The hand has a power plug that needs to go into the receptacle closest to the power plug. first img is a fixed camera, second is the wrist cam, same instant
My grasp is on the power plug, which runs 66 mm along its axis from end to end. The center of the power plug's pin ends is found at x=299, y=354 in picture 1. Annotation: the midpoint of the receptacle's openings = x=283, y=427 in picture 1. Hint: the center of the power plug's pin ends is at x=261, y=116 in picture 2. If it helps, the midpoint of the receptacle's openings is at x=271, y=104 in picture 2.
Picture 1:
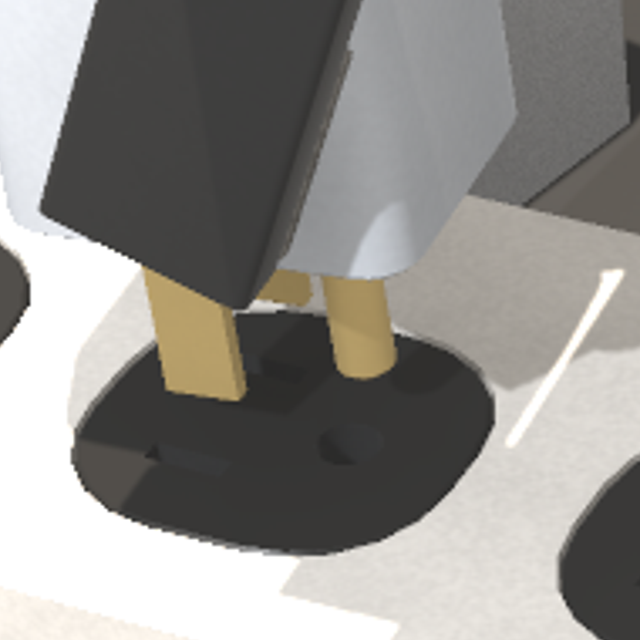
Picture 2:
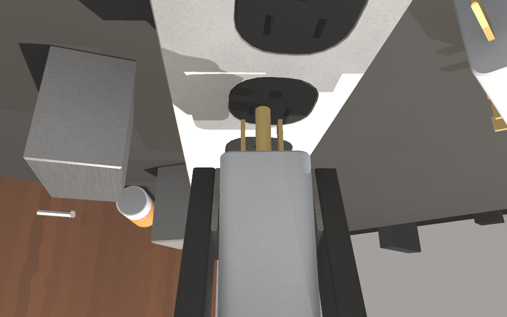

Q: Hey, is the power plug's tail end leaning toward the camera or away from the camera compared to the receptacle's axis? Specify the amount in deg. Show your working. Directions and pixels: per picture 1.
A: If it were straight, the power plug would be seen about 53° from end-on
It's seen about 54° from end-on
Its tail end leans 54 - 53 = 1° away from the camera, so its leading end points toward the camera
Final answer: away, 1°

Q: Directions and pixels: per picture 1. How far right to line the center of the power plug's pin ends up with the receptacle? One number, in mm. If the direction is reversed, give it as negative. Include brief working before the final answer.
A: Leading end at x=299, y=354, receptacle at x=283, y=427
Gap along the axis ≈ 4.7 mm
Pushed straight in, it lands at x=305, y=402
Its miss has a component of 24.4 px right
Scale that way ≈ 12.66 px/mm
Offset = 24.4 / 12.66 = 1.9 mm
Final answer: -1.9

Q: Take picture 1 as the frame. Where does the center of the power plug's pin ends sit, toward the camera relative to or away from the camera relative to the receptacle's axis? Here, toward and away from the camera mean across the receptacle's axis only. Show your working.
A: Picture 1: leading end at x=299, y=354, receptacle at x=283, y=427
Picture 2: leading end at x=261, y=116, receptacle at x=271, y=104
Let g be the gap along the axis, d the offset away from picture 1's camera, and s the offset to the right in picture 1
s ≈ 1.9 mm
In picture 1 it looks 5.5 mm out along the axis: 0.79 g + 0.61 d = 5.5
In picture 2 it looks -3.4 mm across the axis (right is positive): -0.91 d - 0.4 s = -3.4
Solving: g = 4.7 mm, d = 2.9 mm
Final answer: away

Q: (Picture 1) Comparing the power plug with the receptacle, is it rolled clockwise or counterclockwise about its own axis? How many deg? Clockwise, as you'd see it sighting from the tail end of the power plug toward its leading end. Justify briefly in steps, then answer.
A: Across its leading end, its midline runs from x=206, y=340 to x=394, y=368
Matched to the receptacle, that would run from x=210, y=336 to x=390, y=373
So it's rolled about 4° counterclockwise
Final answer: counterclockwise, 4°
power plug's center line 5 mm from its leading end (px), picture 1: x=290, y=304
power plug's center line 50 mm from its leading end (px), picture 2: x=265, y=272
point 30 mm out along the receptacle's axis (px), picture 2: x=273, y=188
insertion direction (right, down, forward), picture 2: [0.00, -0.93, 0.36]
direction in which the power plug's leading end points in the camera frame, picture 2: [-0.01, -0.95, 0.31]
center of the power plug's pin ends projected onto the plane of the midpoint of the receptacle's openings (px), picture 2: x=261, y=103

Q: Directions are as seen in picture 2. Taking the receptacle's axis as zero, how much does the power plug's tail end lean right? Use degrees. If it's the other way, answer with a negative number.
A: +1

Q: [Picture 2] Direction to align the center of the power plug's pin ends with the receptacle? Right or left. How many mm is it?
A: right, 3.4 mm

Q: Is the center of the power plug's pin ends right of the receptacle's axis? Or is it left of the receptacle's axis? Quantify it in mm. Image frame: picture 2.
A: left, 3.4 mm
